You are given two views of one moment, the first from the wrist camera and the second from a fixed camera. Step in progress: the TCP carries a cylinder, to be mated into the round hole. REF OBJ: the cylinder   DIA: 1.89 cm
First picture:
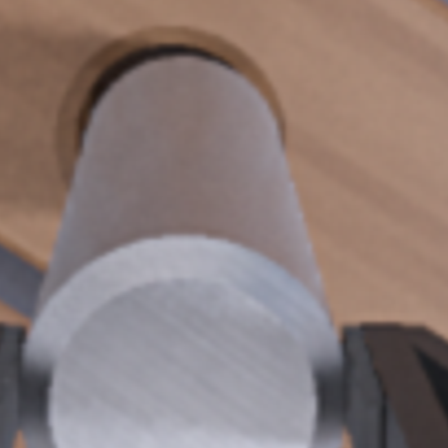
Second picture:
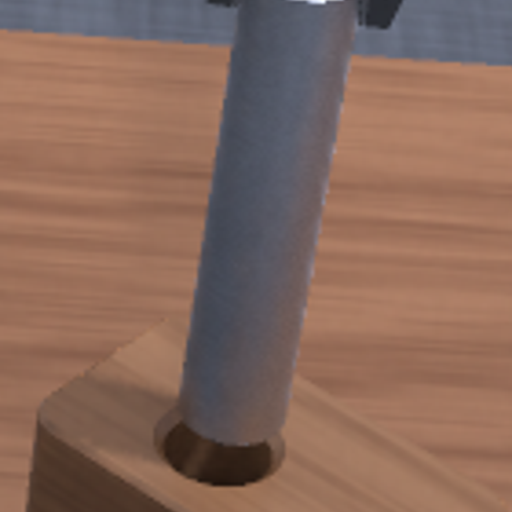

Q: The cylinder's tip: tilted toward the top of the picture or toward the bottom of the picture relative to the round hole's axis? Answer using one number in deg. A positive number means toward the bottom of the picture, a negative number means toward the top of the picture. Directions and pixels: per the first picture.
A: 0
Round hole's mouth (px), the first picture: (170, 139)
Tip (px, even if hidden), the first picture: (182, 149)
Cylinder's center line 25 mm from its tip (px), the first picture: (182, 193)
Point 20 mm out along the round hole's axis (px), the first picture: (169, 171)
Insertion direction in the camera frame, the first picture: [0.00, -0.13, 0.99]
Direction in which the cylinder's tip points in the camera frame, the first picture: [0.00, -0.13, 0.99]
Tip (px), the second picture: (230, 418)
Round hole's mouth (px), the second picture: (219, 442)
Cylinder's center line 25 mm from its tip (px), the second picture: (249, 305)
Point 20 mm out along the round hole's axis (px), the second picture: (233, 354)
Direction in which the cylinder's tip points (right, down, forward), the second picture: [-0.06, 0.78, 0.62]
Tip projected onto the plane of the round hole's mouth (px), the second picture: (226, 444)
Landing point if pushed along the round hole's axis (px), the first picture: (182, 140)
